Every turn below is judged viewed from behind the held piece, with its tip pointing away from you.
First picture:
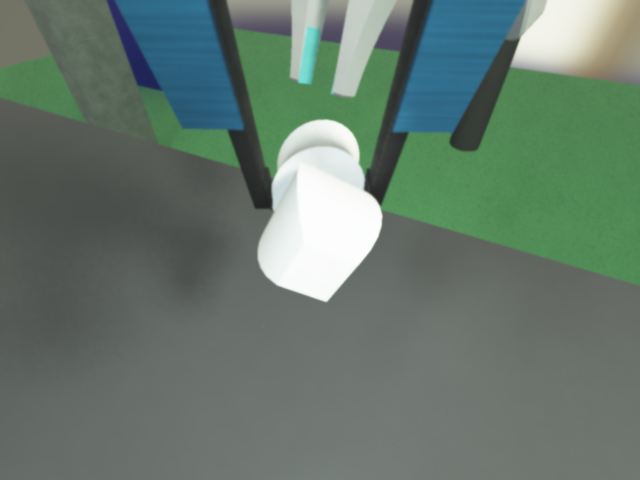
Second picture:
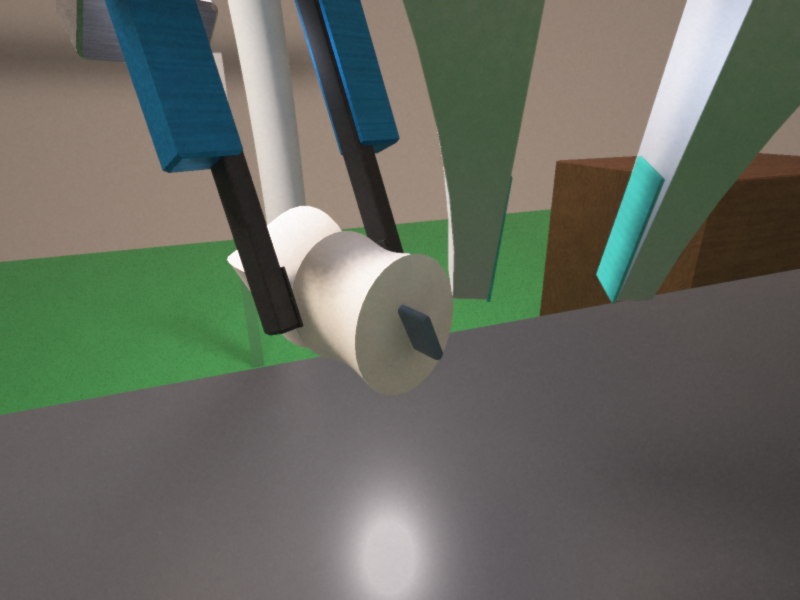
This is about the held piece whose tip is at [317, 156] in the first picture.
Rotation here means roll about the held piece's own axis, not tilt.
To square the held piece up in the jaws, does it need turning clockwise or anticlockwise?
anticlockwise
